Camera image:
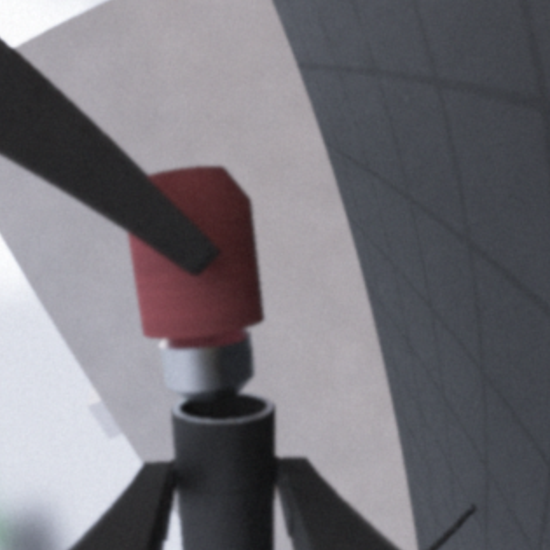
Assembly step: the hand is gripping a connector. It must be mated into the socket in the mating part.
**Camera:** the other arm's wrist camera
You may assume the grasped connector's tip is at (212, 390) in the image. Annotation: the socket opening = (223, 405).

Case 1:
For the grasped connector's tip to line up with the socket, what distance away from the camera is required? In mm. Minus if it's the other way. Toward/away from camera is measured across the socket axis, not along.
1

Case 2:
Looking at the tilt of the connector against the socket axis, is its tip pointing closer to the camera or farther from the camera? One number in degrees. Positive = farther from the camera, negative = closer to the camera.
0

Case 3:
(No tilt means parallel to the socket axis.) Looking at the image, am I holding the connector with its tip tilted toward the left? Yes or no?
No

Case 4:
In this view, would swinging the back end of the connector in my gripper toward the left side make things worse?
Yes
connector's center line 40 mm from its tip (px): (186, 198)
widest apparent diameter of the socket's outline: 89 px
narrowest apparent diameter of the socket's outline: 27 px
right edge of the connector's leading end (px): (243, 387)
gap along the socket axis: 4 mm
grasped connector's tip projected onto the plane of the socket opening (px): (212, 407)
